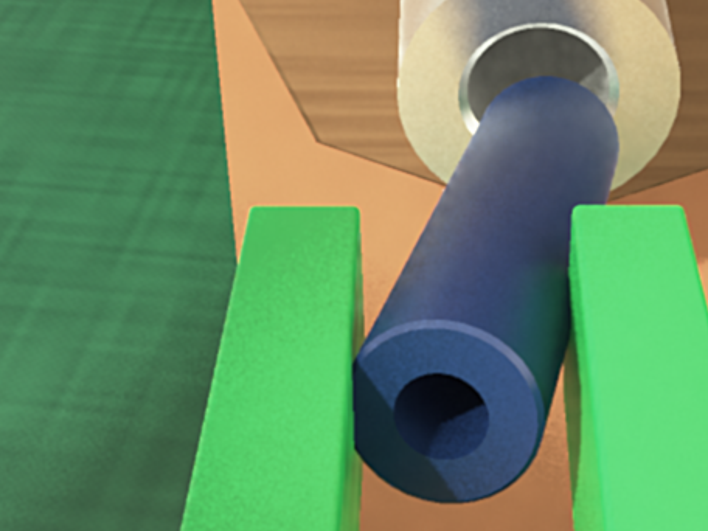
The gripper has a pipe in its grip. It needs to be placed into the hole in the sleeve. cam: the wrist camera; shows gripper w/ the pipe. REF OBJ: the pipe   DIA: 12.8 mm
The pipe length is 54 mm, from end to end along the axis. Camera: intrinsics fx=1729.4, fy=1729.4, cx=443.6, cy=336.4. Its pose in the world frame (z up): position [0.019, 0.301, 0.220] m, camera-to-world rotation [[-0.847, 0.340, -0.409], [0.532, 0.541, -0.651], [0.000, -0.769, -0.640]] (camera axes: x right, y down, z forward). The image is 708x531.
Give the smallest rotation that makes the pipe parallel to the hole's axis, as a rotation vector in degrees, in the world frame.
[-13, 8, 10]

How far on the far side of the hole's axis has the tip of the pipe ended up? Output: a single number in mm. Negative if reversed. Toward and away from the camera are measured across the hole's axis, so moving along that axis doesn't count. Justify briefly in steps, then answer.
Tip at (547, 145), hole at (538, 94)
Gap along the axis ≈ 5.2 mm
Pushed straight in, it lands at (545, 114)
Its miss has a component of 20.1 px away from the camera
Scale that way ≈ 9.33 px/mm
Offset = 20.1 / 9.33 = 2.2 mm
Answer: 2.2

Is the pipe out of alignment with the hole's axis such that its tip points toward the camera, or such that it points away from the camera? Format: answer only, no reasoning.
away

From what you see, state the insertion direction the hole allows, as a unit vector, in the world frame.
[-0.53, -0.85, 0.00]

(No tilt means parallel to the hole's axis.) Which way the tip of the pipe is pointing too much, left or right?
It points too much to the right.

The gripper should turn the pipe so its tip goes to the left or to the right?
So the tip goes to the left.

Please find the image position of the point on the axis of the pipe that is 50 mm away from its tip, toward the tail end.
(451, 390)

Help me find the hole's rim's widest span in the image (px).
143 px

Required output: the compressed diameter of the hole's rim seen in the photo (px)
122 px

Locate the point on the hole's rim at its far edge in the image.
(543, 154)

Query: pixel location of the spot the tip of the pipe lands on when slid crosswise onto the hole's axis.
(541, 125)
